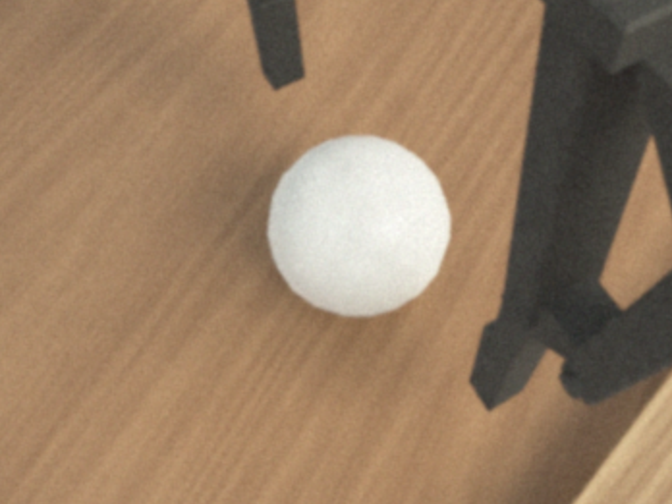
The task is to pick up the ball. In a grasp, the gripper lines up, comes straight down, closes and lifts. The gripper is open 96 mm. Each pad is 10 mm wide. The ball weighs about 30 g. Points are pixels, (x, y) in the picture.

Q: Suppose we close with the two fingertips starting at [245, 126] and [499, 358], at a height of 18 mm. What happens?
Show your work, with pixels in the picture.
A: Way in: clear.
The fingers overlap it by 28 mm from their tips.
Width at the pads: 46 mm
Once gripped, the pads press on it head-on.
Weight: about 30 g
Center of mass: [359, 225], 1 mm horizontally from the middle of where it's gripped
The pads can hold that.
Answer: It's held firmly, and lifts cleanly.
